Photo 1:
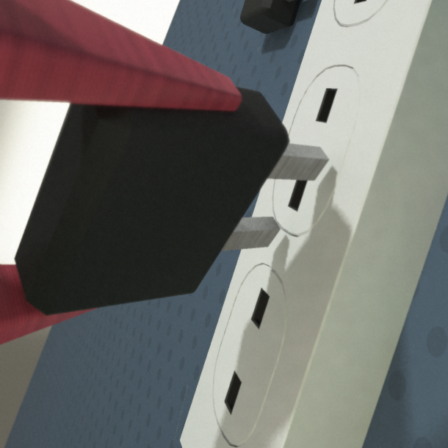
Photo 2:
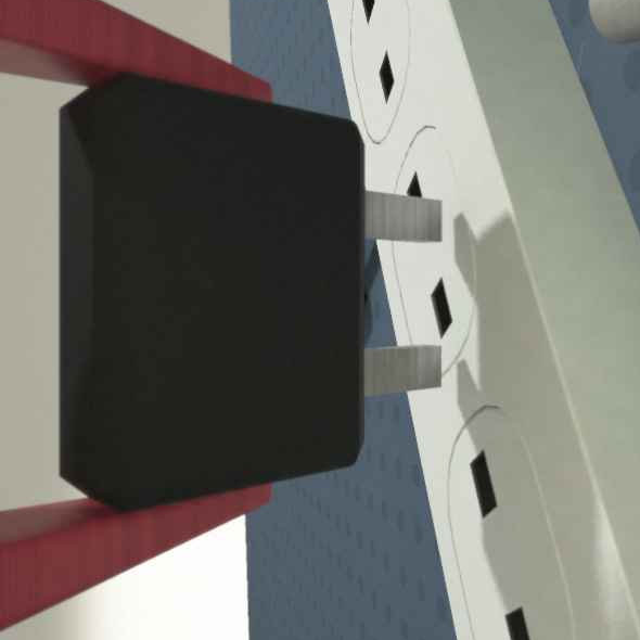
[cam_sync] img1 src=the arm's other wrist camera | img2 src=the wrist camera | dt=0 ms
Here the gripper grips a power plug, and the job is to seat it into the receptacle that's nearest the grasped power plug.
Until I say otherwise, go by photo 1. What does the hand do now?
Swing the power plug's tail end 10° up in the image and 18° farther from the camera, pivoting on its tip. Turn it 32° counterclockwise, as seen from its tail end. Shift the power plug 12.4 mm up in the image and 6.1 mm farther from the camera. Then guide it straight in.

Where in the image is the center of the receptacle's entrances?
(312, 149)

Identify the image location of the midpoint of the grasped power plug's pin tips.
(294, 199)

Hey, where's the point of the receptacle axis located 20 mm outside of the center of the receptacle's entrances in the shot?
(232, 121)

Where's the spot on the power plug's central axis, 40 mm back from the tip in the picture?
(112, 198)

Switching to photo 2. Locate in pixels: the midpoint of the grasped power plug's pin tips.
(435, 293)

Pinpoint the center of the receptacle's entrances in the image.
(428, 252)

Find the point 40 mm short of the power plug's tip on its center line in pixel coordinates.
(166, 292)

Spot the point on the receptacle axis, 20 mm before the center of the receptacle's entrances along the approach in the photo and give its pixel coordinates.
(306, 251)

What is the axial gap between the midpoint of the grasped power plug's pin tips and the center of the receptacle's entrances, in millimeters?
3.3 mm

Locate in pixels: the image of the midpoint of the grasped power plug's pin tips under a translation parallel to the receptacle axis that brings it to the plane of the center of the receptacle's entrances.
(455, 293)

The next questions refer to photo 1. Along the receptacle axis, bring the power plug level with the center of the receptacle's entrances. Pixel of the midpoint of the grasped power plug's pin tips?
(307, 202)
